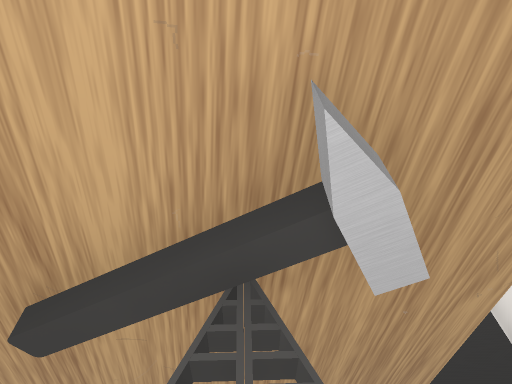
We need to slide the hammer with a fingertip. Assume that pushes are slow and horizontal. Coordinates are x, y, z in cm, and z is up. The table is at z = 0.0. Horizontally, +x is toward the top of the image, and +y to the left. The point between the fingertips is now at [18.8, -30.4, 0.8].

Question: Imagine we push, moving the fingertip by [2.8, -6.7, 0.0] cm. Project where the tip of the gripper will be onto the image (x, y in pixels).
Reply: [426, 231]

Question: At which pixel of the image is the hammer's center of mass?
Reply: [342, 220]

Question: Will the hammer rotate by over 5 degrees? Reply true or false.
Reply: true
